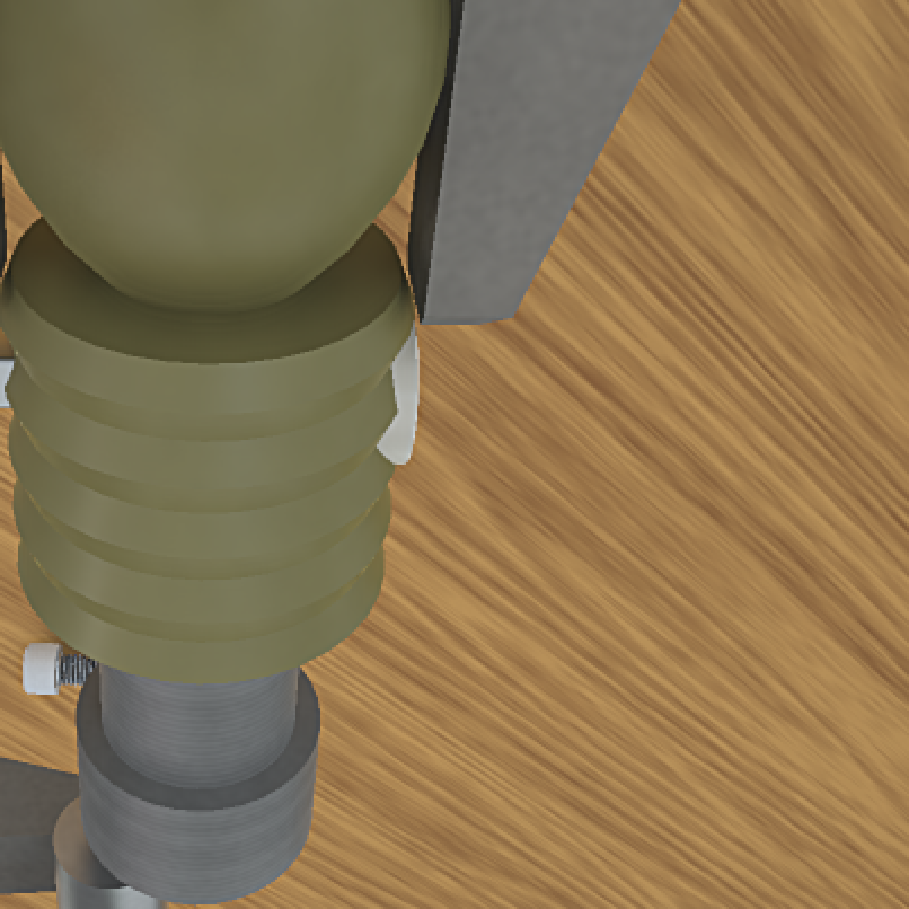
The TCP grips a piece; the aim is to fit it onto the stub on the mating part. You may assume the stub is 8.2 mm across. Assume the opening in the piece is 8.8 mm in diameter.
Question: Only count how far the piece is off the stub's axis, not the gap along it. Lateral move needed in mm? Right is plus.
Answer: -5.9 mm
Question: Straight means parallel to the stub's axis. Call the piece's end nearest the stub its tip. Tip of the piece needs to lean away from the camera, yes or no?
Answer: Yes
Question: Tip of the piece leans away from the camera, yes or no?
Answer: No
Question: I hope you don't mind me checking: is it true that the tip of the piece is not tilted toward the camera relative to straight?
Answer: No
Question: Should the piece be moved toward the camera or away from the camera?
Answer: toward the camera
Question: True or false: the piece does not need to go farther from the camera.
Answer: True
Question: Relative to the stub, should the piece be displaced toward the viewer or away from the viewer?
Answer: Toward the viewer
